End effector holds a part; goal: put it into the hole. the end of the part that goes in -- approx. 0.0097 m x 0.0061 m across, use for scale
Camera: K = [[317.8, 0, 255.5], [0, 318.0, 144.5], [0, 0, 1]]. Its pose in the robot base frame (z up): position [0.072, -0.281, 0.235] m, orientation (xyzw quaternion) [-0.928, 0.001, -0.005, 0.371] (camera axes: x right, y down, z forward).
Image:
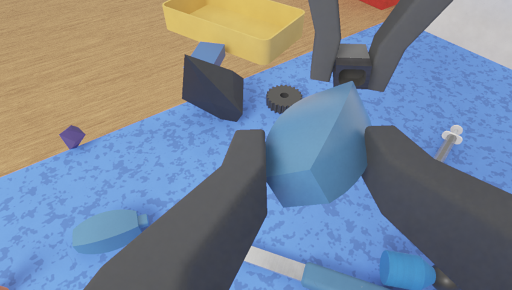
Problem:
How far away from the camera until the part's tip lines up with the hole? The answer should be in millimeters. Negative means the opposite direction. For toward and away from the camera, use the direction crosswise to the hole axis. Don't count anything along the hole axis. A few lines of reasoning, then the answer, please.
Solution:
Leading end at (343, 91), hole at (352, 77)
Gap along the axis ≈ 17.3 mm
Pushed straight in, it lands at (341, 71)
Its miss has a component of 8.2 px nearer to the camera
Scale that way ≈ 2.19 px/mm
Offset = 8.2 / 2.19 = 3.7 mm
So: +3.7

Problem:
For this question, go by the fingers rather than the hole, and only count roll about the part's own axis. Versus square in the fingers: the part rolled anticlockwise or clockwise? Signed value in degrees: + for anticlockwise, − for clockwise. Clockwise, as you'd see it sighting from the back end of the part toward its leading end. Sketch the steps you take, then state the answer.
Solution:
Across its leading end, its midline runs from (340, 85) to (346, 98)
Square in the fingers, that would run from (344, 84) to (342, 98)
So it's rolled about 31° anticlockwise
So: +31

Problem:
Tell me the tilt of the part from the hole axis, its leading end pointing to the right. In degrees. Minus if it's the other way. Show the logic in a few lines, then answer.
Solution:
Leading end at (343, 91)
50 mm back along its center line: (300, 180)
If it were straight, that would be at (354, 189)
The difference has a component of 52.2 px to the left
At about 3.96 px/mm, that's 52.2 / 3.96 = 13.2 mm
Its back end leans asin(13.2 / 50) = 15° that way, so its leading end points to the right
So: +15

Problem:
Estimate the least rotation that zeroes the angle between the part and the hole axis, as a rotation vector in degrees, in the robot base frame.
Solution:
[-1, 2, 15]

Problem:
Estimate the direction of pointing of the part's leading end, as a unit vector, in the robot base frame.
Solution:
[0.43, 0.90, -0.10]

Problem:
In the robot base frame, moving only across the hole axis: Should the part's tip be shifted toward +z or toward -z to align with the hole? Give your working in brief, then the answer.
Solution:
Move to the right ≈ 3.9 mm, along [0.94, -0.12, 0.31]
Move further from the camera ≈ 3.7 mm, along [0.29, -0.17, -0.94]
z: 3.9 × 0.31 + 3.7 × -0.94 = -2.3 mm
So: -z

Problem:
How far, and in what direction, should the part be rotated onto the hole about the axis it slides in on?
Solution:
31 degrees clockwise

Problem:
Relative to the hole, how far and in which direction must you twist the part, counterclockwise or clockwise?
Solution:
Twist it 31° clockwise.

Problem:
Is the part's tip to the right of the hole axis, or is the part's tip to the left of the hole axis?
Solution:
left

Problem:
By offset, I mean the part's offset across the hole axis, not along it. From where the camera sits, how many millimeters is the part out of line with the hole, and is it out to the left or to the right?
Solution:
3.9 mm, to the left

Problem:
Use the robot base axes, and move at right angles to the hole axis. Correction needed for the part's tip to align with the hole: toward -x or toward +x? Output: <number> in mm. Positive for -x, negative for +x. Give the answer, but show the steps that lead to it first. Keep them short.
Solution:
Move to the right ≈ 3.9 mm, along [0.94, -0.12, 0.31]
Move further from the camera ≈ 3.7 mm, along [0.29, -0.17, -0.94]
x: 3.9 × 0.94 + 3.7 × 0.29 = 4.7 mm
So: -4.7
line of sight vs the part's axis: 30°
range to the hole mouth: 14.1 cm
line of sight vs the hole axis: 27°
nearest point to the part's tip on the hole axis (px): (355, 98)
